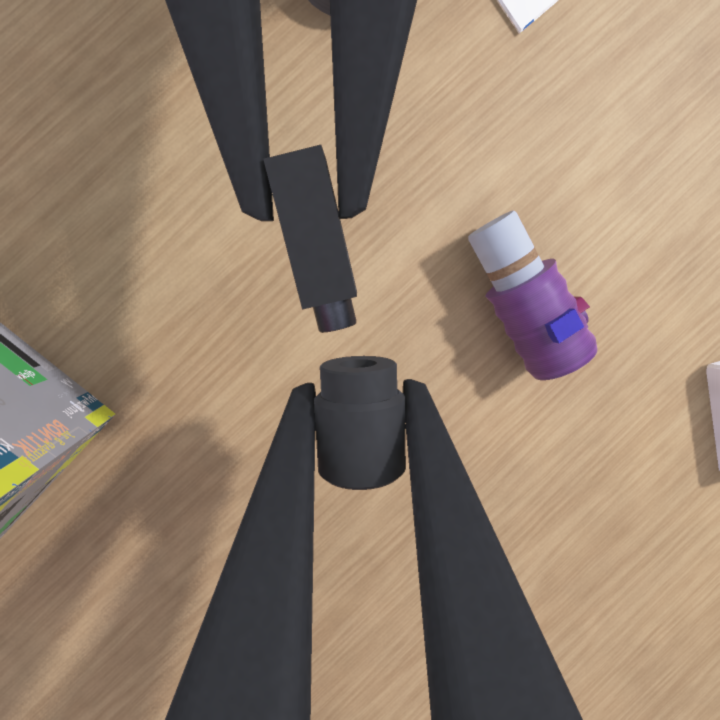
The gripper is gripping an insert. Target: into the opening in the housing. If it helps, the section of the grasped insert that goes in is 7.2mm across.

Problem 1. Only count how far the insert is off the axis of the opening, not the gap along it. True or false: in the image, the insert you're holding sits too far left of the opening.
True
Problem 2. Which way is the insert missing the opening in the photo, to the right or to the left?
It's missing it to the left.
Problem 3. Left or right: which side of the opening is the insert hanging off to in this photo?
left
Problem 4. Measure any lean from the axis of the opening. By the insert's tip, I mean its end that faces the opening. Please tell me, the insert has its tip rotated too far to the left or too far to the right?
Too far to the right.
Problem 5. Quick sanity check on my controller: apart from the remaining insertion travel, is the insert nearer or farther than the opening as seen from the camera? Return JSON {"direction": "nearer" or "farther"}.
{"direction": "nearer"}
